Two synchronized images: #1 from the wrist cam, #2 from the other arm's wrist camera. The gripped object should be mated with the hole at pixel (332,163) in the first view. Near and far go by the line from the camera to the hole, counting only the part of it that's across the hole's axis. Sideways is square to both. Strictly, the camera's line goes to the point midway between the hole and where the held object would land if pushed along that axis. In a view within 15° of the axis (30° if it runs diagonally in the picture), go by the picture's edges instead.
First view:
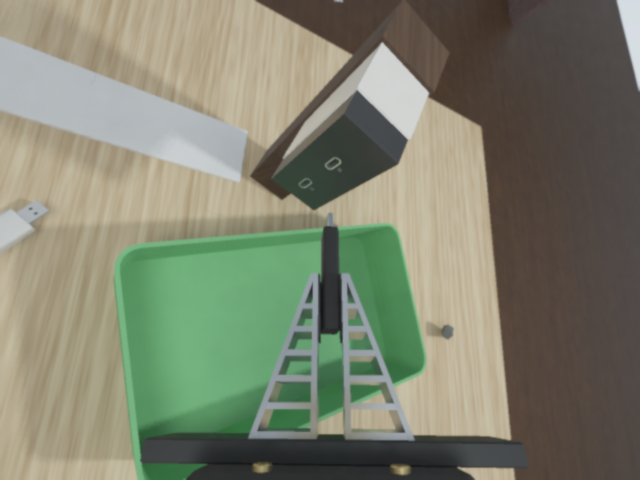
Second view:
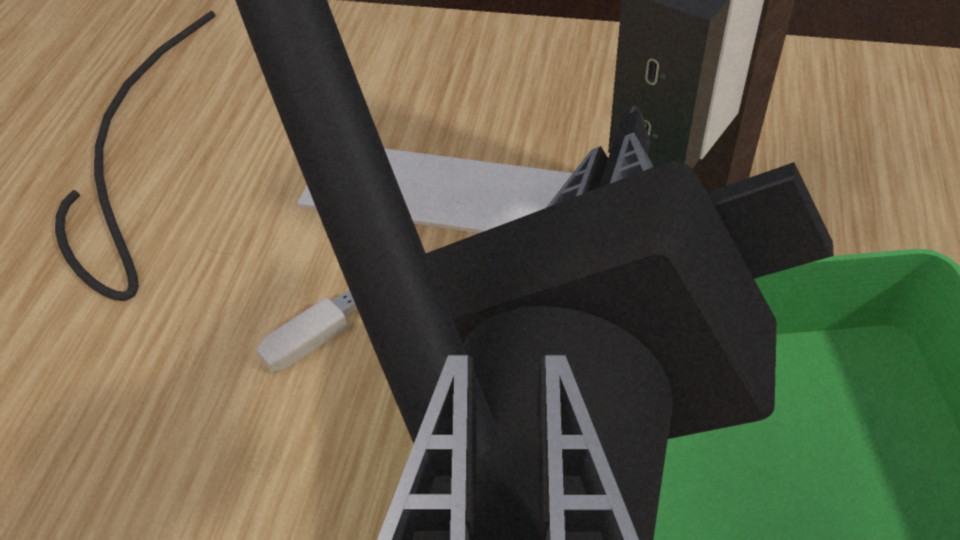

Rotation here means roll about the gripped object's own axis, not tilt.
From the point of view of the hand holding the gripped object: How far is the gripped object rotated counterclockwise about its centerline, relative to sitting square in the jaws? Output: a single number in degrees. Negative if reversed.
-6
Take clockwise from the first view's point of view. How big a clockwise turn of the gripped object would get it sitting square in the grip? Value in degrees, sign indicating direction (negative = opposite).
-6
